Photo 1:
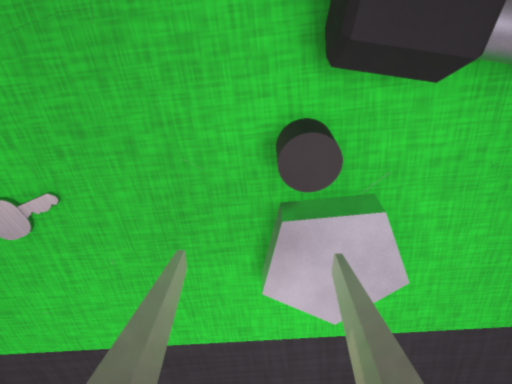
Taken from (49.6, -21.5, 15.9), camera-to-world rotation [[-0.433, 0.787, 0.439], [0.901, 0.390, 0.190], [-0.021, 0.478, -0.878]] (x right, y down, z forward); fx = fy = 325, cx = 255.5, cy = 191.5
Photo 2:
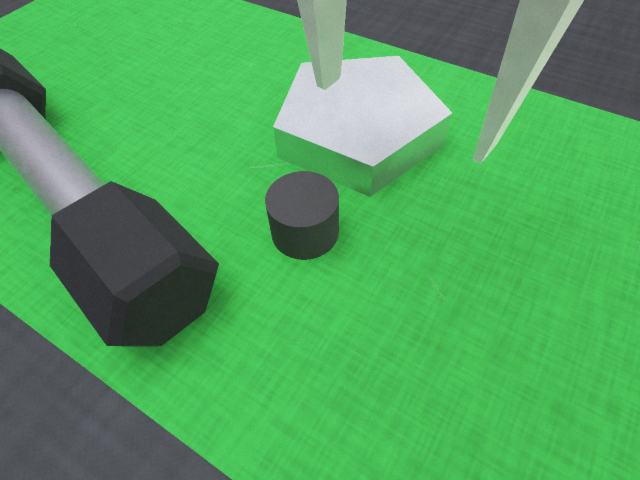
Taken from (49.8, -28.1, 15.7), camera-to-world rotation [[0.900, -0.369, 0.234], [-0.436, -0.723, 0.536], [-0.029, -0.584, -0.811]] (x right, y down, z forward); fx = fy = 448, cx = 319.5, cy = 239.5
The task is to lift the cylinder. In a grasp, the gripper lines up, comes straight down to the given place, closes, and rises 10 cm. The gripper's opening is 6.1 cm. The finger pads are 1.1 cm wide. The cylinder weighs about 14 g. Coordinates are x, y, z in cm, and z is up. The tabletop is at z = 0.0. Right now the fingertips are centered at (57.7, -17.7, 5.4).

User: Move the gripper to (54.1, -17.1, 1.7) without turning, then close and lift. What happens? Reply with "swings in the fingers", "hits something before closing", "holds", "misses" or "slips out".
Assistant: holds
